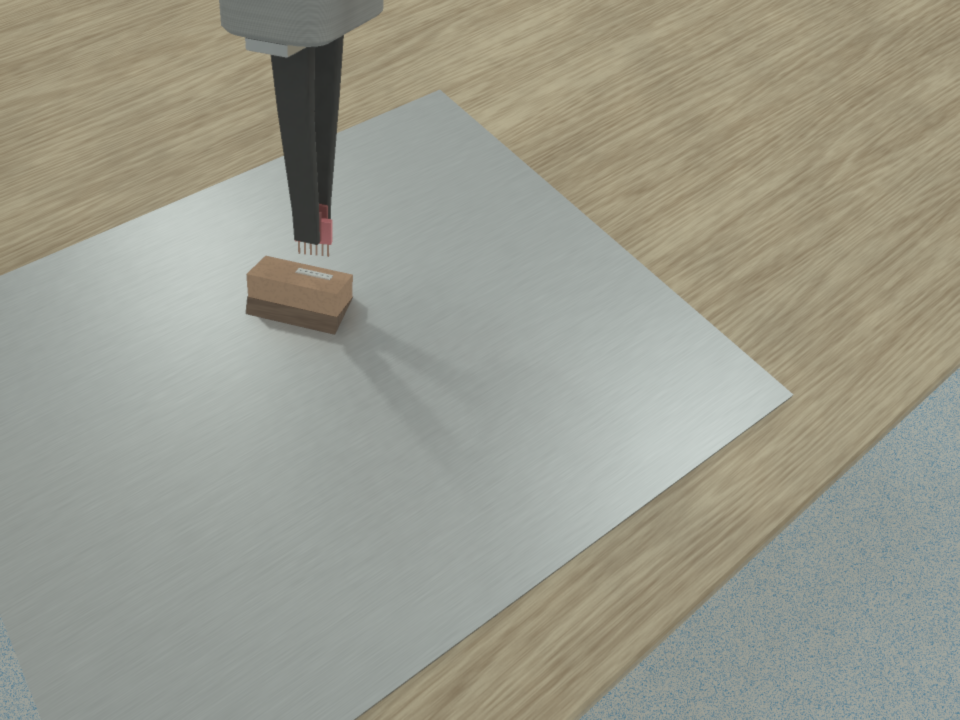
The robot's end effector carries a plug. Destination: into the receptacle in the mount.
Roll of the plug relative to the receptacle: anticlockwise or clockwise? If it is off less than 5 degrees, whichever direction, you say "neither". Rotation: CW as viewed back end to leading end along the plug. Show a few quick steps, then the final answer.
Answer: Across its leading end, its midline runs from (298, 253) to (329, 256)
Matched to the receptacle, that would run from (299, 251) to (328, 257)
So it's rolled about 13° anticlockwise
Answer: Anticlockwise
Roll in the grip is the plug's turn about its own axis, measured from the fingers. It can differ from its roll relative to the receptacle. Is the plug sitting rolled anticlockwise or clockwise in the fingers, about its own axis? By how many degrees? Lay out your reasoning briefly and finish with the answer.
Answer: Across its leading end, its midline runs from (298, 253) to (329, 256)
Square in the fingers, that would run from (299, 251) to (328, 257)
So it's rolled about 13° anticlockwise
Answer: Anticlockwise, 13 degrees
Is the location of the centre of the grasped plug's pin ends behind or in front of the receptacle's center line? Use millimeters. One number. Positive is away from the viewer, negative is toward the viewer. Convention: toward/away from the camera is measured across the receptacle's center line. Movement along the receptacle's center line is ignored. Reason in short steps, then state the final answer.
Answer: Leading end at (313, 254), receptacle at (314, 273)
Gap along the axis ≈ 12.7 mm
Pushed straight in, it lands at (314, 273)
Its miss has a component of 0.1 px toward the viewer
Scale that way ≈ 0.81 px/mm
Offset = 0.1 / 0.81 = 0.1 mm
Answer: -0.1
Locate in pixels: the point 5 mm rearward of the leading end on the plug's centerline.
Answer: (313, 247)
